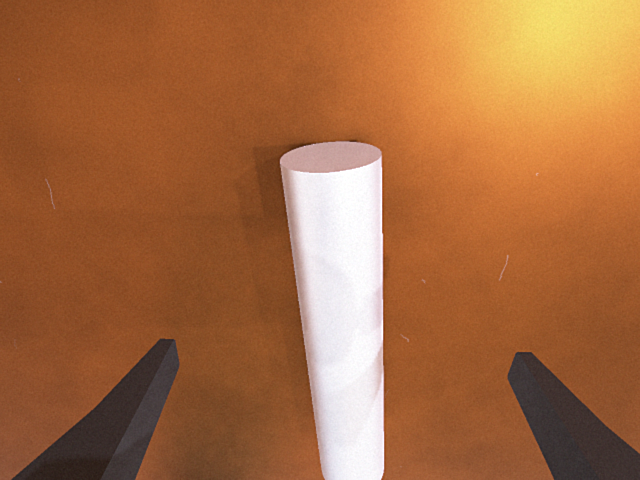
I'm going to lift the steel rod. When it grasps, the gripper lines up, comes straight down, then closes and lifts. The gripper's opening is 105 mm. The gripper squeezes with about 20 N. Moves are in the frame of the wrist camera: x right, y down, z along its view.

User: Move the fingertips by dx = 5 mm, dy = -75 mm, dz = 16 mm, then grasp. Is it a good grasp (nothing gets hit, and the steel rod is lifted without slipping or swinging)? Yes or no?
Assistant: No

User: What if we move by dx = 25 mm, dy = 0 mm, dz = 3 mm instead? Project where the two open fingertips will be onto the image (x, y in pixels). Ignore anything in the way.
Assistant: (258, 349) and (584, 361)

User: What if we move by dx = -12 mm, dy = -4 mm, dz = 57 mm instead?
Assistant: (196, 308) and (425, 317)

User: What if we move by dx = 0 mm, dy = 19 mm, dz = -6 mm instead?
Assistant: (169, 421) and (521, 434)

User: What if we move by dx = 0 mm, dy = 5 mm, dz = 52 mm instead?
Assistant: (219, 330) and (455, 339)

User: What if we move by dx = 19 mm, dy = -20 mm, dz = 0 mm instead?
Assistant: (239, 287) and (573, 299)

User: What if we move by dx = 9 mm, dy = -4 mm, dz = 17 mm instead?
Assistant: (219, 326) and (513, 337)

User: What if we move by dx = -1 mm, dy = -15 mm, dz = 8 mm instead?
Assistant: (183, 300) and (496, 311)
